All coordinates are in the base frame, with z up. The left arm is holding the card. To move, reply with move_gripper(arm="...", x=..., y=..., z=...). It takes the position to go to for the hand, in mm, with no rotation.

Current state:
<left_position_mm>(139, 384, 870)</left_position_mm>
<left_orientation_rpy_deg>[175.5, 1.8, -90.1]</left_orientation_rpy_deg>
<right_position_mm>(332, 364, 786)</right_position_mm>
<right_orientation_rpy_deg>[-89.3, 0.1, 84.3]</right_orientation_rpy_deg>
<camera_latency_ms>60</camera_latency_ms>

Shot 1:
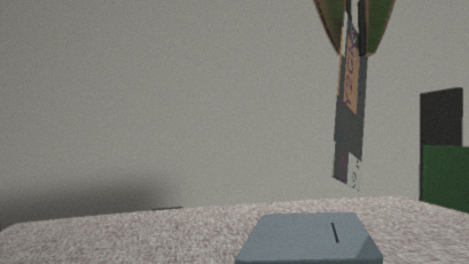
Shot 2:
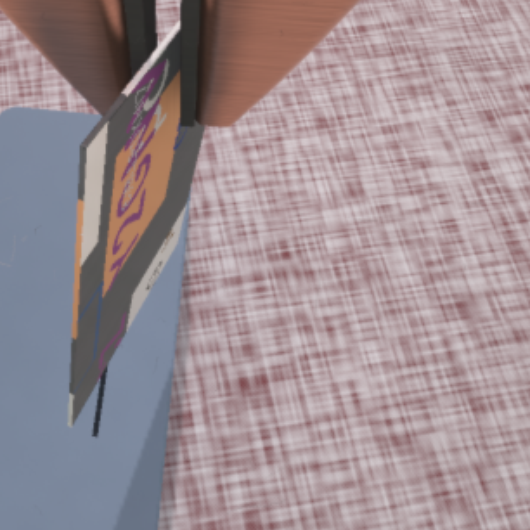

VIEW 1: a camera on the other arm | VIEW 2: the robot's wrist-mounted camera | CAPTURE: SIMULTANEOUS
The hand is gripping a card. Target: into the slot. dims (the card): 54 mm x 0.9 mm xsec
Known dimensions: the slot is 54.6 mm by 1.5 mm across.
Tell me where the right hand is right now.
(332, 364, 786)
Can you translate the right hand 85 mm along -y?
move_gripper(arm="right", x=332, y=279, z=786)
